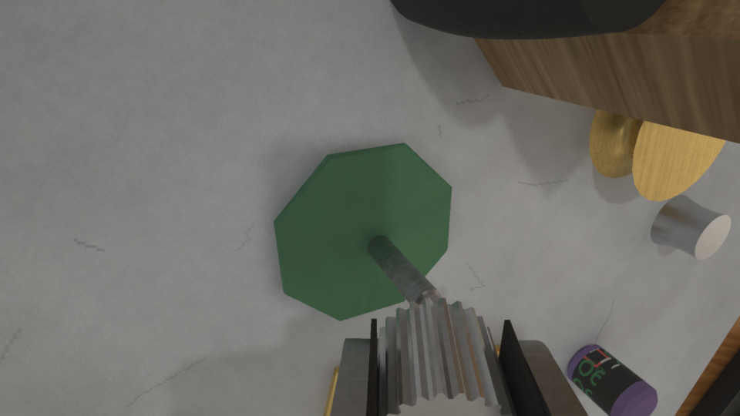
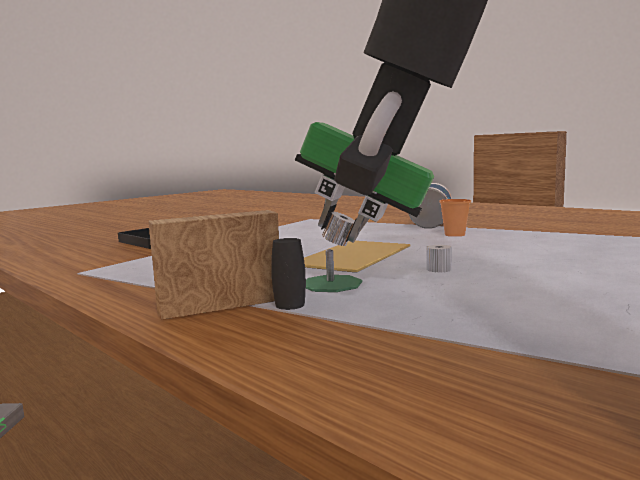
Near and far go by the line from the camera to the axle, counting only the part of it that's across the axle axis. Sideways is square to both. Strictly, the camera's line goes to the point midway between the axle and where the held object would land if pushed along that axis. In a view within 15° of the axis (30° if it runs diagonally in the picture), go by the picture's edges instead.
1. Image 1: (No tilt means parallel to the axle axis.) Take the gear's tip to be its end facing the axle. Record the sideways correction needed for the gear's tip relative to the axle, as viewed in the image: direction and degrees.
Left, 21.6°

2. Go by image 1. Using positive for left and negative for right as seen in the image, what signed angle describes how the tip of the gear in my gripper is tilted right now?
-21.6°

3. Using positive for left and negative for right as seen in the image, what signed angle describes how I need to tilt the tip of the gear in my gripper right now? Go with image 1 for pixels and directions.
21.6°

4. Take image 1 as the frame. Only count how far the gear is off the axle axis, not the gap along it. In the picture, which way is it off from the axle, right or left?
left

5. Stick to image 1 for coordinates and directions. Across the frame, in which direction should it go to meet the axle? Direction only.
right

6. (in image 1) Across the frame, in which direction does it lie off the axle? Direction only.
left
